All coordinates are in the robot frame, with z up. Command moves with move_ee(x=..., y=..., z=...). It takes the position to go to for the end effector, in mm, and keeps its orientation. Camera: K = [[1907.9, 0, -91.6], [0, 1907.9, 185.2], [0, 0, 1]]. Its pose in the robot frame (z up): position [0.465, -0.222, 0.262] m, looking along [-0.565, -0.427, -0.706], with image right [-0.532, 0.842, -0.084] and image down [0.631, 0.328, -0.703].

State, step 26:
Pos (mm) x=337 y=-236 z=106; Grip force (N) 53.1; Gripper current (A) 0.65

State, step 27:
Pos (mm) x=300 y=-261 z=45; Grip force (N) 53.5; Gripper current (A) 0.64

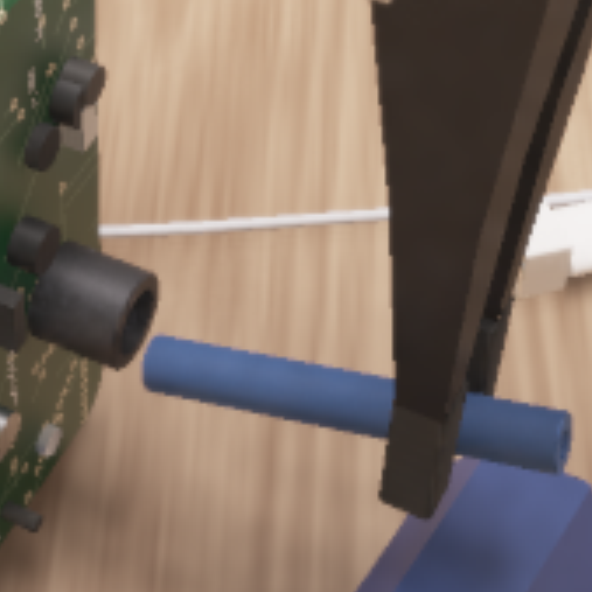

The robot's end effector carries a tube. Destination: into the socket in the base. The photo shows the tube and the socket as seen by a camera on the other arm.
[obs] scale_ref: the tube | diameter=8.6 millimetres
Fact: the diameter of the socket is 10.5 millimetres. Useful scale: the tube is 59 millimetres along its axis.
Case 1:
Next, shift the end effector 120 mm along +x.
move_ee(x=420, y=-261, z=45)
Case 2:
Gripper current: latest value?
0.64 A
